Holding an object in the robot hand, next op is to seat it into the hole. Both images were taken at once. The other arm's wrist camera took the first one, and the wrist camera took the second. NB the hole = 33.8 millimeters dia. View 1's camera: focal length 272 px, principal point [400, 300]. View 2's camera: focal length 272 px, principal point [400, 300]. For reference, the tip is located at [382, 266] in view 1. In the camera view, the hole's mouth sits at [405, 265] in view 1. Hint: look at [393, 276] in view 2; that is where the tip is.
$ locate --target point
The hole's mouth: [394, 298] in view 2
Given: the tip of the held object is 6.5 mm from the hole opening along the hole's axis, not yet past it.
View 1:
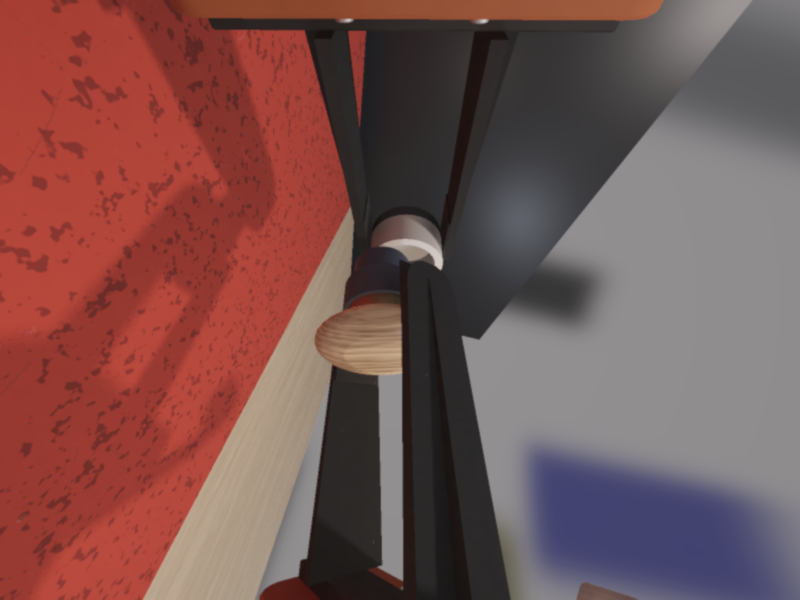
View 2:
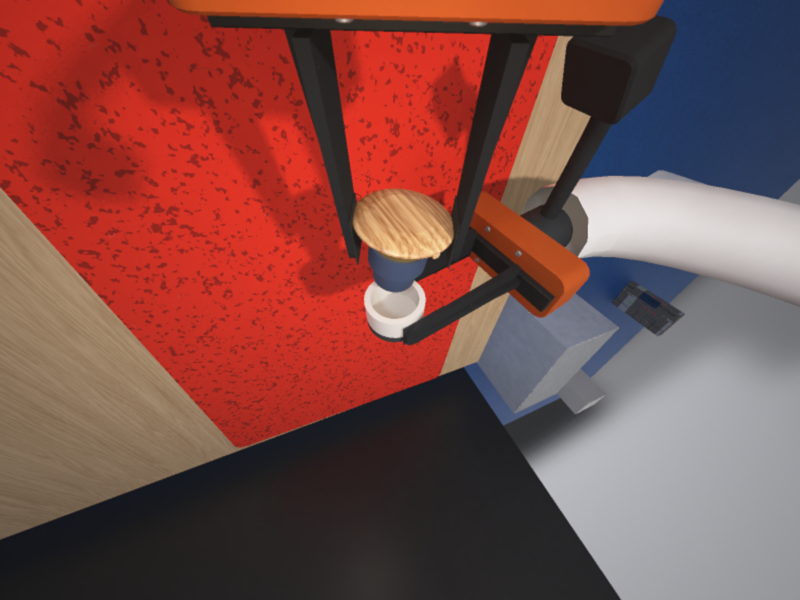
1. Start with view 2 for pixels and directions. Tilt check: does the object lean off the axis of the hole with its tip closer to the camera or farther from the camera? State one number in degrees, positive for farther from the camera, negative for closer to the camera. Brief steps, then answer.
If it were straight, the object would be seen about 41° from end-on
It's seen about 41° from end-on
Its rear end leans 41 - 41 = 0°
Answer: 0
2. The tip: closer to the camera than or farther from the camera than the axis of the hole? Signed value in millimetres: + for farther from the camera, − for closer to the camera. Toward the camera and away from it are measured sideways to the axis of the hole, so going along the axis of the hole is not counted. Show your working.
View 2: tip at [393, 276], hole at [394, 298]
View 1: tip at [382, 266], hole at [405, 265]
Let g be the gap along the axis, d the offset away from view 2's camera, and s the offset to the right in view 2
s ≈ -0.9 mm
In view 2 it looks 15.2 mm out along the axis: 0.59 g + 0.81 d = 15.2
In view 1 it looks 0.7 mm out along the axis: 0.78 g - 0.33 d - 0.54 s = 0.7
Solving: g = 6.3 mm, d = 14.2 mm
Answer: 14.2
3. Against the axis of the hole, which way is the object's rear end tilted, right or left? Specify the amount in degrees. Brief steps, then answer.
Tip at [393, 276]
50 mm back along its center line: [404, 218]
If it were straight, that would be at [392, 217]
The difference has a component of 12.0 px right
At about 1.81 px/mm, that's 12.0 / 1.81 = 6.6 mm
Its rear end leans asin(6.6 / 50) = 8° that way, so its tip points left
Answer: 8° right
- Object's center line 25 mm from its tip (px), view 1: [382, 302]
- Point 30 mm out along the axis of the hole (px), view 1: [404, 310]
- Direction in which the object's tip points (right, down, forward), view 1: [-0.05, -0.79, 0.62]
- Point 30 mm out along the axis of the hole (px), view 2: [394, 268]
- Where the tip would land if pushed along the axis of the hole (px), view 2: [393, 282]
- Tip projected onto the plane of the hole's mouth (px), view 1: [383, 257]
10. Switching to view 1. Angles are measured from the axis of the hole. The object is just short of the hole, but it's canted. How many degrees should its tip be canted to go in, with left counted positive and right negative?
-4°
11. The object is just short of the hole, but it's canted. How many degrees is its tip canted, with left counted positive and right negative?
+4°
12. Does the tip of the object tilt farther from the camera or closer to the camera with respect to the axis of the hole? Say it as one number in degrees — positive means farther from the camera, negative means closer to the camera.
6
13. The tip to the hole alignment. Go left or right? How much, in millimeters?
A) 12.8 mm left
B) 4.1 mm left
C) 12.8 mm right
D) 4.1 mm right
C
